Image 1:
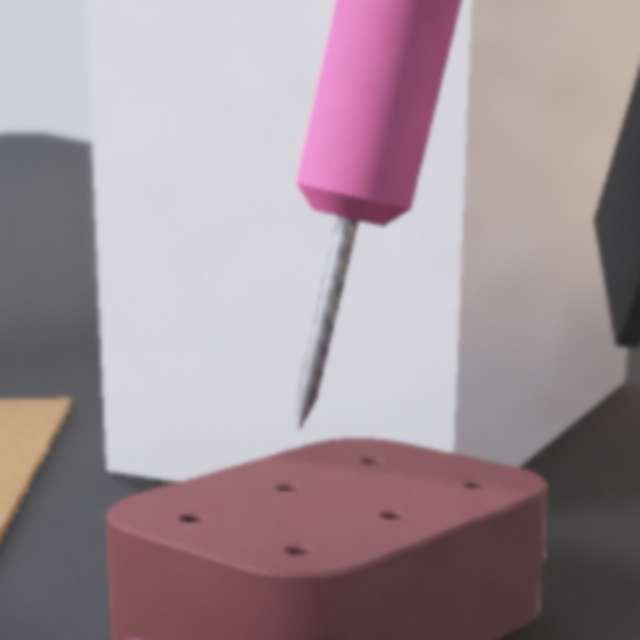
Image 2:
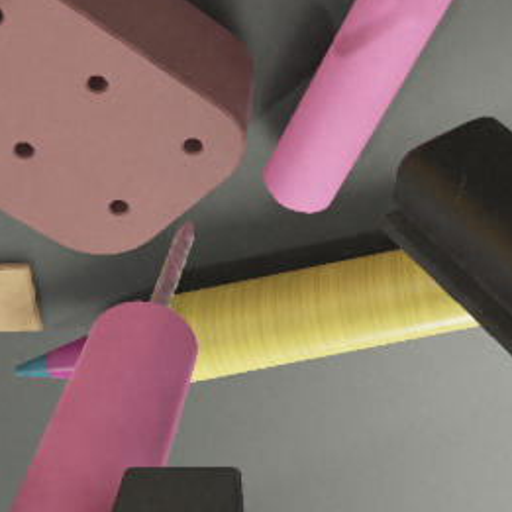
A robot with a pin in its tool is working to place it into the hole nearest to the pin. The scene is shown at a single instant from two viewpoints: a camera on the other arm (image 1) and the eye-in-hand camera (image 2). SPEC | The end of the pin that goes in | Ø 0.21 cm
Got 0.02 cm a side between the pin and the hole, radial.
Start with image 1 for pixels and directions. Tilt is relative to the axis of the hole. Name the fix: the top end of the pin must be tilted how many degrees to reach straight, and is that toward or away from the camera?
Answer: 5 degrees toward the camera
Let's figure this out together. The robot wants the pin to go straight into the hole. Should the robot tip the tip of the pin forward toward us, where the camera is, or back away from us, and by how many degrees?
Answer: Back away from us, 5 degrees.
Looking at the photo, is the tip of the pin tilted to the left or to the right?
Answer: To the left.
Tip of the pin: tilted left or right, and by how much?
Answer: Left by 13°
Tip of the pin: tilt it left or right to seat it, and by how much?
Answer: Right by 13°
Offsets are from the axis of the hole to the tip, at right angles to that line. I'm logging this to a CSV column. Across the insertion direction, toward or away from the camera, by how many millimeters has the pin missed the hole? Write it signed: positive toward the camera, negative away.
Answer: 1.4
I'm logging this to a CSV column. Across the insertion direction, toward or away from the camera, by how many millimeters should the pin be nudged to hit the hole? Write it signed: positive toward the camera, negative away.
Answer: -1.4
